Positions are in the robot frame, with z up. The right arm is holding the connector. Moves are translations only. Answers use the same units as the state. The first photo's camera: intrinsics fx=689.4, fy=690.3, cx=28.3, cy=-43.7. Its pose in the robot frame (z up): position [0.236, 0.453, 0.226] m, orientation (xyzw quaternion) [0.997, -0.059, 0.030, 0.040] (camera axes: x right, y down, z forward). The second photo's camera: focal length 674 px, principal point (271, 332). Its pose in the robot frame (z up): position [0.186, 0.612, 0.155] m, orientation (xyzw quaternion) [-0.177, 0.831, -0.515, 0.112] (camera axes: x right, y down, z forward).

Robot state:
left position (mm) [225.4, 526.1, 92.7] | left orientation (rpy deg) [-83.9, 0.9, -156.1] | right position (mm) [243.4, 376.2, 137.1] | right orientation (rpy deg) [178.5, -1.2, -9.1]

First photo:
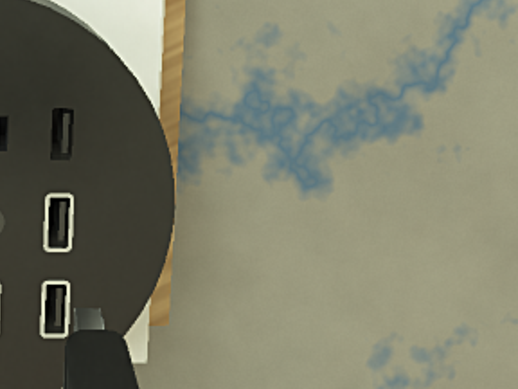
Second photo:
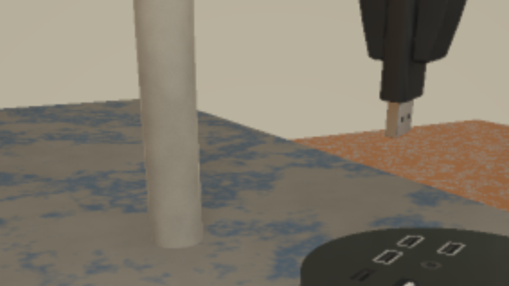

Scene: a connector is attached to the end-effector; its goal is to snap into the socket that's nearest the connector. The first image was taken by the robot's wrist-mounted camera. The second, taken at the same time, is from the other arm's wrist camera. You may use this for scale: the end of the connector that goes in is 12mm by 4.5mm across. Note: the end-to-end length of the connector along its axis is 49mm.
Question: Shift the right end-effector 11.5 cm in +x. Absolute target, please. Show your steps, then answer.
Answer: Now at [243.4, 376.2, 137.1]
Move by [115.0, 0.0, 0.0]
x: 243.4 + 115.0 = 358.4
y: 376.2 + 0.0 = 376.2
z: 137.1 + 0.0 = 137.1
=> [358.4, 376.2, 137.1]
